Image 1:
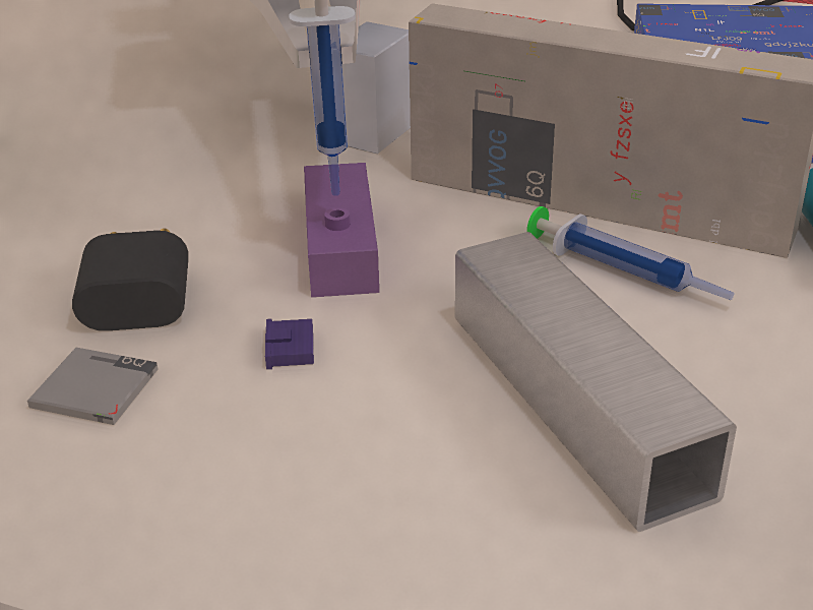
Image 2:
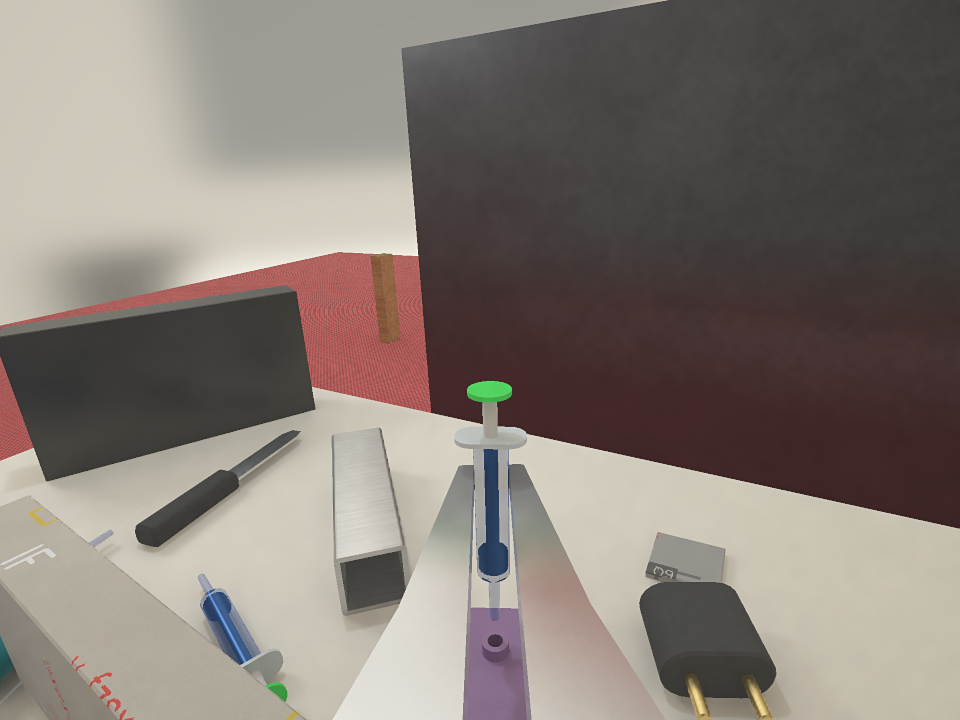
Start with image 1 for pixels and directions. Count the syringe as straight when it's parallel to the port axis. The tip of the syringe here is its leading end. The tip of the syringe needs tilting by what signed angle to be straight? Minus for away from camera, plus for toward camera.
+2°
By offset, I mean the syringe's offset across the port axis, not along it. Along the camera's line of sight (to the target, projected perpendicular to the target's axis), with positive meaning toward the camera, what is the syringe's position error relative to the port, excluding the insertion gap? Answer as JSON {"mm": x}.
{"mm": 1.1}
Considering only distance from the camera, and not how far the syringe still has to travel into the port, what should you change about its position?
Move it farther from the camera
